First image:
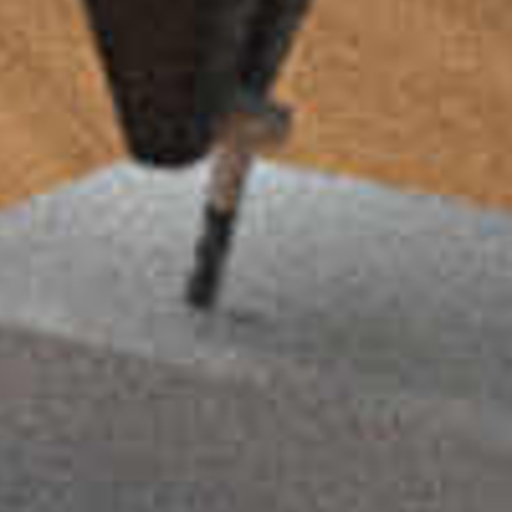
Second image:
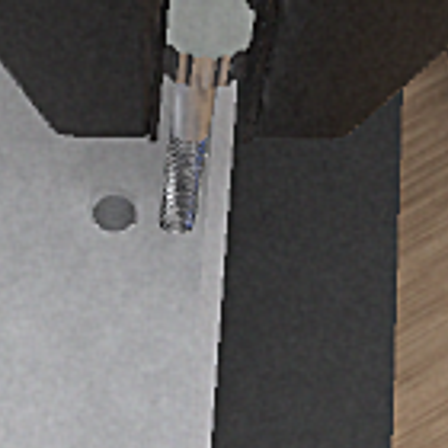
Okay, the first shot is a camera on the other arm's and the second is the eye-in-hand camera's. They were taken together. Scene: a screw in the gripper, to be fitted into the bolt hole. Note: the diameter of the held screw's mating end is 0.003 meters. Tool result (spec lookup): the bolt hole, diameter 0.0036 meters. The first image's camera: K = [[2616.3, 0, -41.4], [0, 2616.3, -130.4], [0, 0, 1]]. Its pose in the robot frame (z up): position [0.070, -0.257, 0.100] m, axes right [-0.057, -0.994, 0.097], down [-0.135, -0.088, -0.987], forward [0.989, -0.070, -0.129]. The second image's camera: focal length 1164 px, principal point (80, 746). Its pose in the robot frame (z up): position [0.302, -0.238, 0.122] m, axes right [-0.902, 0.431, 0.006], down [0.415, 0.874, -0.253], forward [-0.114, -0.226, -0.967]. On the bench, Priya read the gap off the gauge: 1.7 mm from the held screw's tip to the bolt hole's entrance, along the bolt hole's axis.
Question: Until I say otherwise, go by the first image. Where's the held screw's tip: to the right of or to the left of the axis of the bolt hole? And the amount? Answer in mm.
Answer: Left, 4 mm
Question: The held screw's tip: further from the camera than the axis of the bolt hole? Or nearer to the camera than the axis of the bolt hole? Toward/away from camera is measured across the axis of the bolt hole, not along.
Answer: Nearer
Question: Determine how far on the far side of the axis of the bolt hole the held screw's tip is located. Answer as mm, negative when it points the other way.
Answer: -4
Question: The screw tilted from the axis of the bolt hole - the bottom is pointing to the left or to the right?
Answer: Left
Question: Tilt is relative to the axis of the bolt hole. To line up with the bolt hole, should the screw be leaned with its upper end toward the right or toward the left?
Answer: Its upper end should be leaned toward the left.
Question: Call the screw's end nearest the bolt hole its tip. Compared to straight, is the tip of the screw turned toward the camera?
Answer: No
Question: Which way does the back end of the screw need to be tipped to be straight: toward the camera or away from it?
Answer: The back end needs to be tipped away from the camera.
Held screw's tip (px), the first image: (197, 305)
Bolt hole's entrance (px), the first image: (243, 316)
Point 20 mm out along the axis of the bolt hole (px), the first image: (271, 70)
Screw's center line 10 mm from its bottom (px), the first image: (227, 186)
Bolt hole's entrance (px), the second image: (114, 209)
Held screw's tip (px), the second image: (176, 222)
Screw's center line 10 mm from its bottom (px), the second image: (192, 111)
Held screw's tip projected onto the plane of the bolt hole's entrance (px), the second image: (174, 236)
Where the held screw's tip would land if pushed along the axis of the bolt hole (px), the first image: (194, 325)
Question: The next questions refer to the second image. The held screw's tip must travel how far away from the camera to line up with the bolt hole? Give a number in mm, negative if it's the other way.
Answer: 2
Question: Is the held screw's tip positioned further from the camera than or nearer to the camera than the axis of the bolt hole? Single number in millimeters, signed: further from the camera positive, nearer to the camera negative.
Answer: -2
